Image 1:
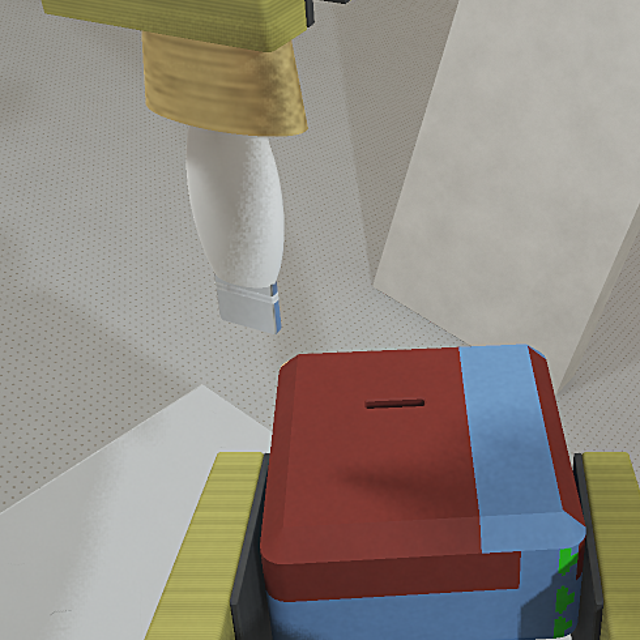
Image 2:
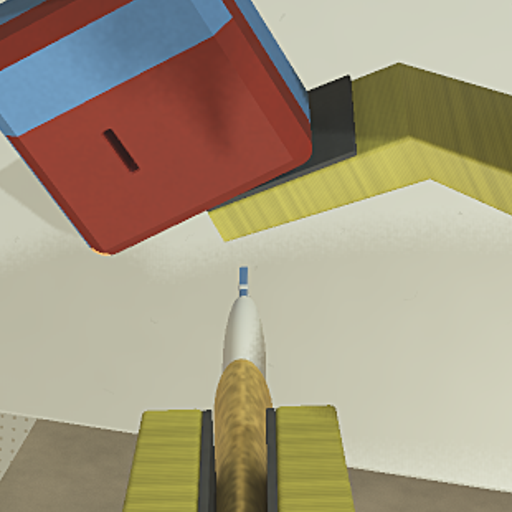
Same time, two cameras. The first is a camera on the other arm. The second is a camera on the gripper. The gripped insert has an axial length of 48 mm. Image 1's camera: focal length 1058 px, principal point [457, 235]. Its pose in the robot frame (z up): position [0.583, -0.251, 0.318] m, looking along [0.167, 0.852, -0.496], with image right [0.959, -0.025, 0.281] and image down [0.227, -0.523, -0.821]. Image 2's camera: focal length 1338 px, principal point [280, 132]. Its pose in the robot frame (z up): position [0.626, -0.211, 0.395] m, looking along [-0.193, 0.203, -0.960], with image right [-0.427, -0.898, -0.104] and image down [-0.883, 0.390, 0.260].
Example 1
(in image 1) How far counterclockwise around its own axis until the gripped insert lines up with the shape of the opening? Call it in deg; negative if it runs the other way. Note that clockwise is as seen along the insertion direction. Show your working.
Across its tip, its midline runs from [222, 316] to [279, 332]
Matched to the opening, that would run from [216, 325] to [284, 322]
So it's rolled about 28° clockwise
Answer: 28
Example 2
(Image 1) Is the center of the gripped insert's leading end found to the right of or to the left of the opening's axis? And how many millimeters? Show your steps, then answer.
Tip at [250, 324], opening at [395, 402]
Gap along the axis ≈ 18.8 mm
Pushed straight in, it lands at [269, 471]
Its miss has a component of 130.9 px left
Scale that way ≈ 9.33 px/mm
Offset = 130.9 / 9.33 = 14.0 mm
Answer: Left, 14.0 mm
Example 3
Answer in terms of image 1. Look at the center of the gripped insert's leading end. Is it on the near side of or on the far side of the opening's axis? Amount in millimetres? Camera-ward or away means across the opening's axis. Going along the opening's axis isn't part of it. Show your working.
Image 1: tip at [250, 324], opening at [395, 402]
Image 2: tip at [244, 288], opening at [120, 151]
Let g be the gap along the axis, d the offset away from image 1's camera, and s the offset to the right in image 1
s ≈ -14.0 mm
In image 1 it looks 7.9 mm out along the axis: 0.76 g + 0.65 d + 0.05 s = 7.9
In image 2 it looks 16.1 mm across the axis (right is positive): -0.71 d - 0.7 s = 16.1
Solving: g = 18.9 mm, d = -8.9 mm
Answer: Near side, 8.9 mm
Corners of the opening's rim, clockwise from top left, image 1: [365, 400], [424, 397], [424, 404], [365, 407]
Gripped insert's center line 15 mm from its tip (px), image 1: [233, 185]
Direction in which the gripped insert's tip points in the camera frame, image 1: [0.00, 0.85, 0.52]
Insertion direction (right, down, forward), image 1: [0.00, 0.85, 0.52]
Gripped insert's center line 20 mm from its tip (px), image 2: [244, 409]
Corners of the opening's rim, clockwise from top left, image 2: [101, 133], [110, 129], [139, 169], [130, 173]
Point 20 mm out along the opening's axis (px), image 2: [105, 245]
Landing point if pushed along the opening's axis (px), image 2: [245, 198]
